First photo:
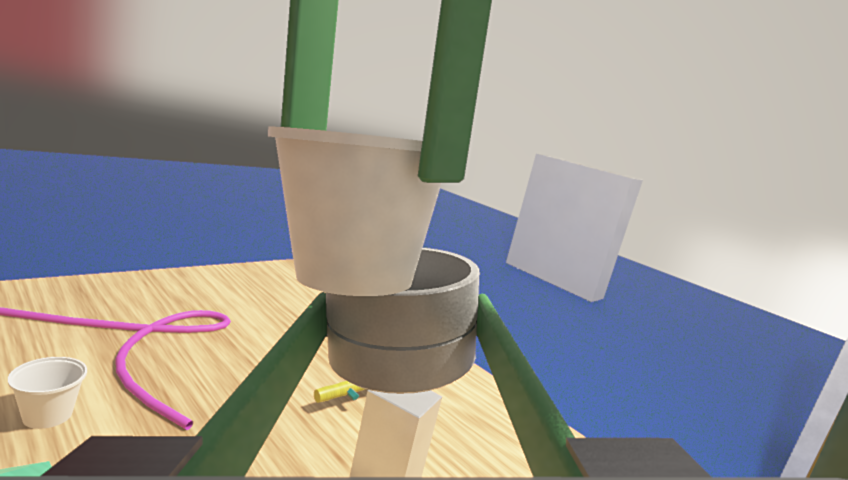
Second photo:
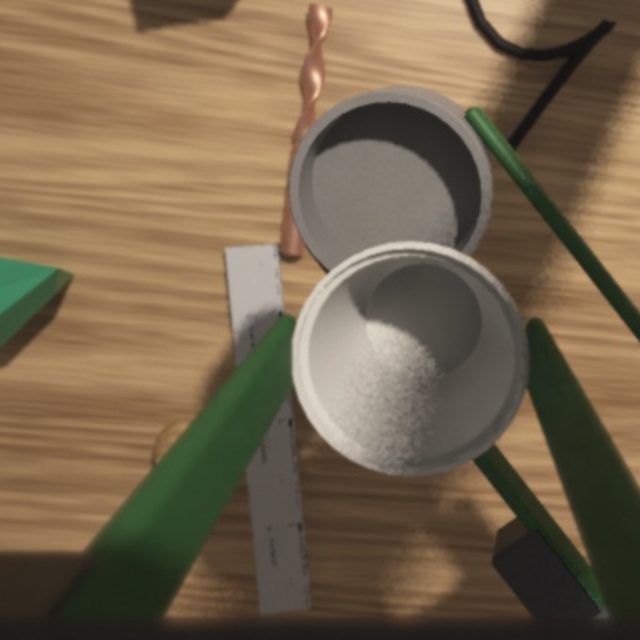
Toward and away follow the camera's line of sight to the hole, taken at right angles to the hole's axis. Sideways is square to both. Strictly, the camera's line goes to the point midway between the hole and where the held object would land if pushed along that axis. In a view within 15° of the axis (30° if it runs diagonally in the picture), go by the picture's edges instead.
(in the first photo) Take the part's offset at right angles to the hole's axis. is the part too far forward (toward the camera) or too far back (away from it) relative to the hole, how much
too far forward, 24.2 mm
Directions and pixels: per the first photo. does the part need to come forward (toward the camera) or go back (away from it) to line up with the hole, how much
back, 24.2 mm
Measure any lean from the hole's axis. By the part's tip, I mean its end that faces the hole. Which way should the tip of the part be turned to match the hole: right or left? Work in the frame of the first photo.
Right
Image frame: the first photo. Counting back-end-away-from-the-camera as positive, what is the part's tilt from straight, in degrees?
4 degrees
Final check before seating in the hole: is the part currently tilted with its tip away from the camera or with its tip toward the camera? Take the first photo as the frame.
It is tilted with its tip 4° toward the camera.
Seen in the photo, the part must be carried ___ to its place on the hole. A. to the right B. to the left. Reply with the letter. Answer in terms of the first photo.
A
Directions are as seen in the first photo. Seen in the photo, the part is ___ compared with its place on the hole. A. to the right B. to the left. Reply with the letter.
B
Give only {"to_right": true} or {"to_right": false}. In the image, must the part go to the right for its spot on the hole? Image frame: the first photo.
{"to_right": true}
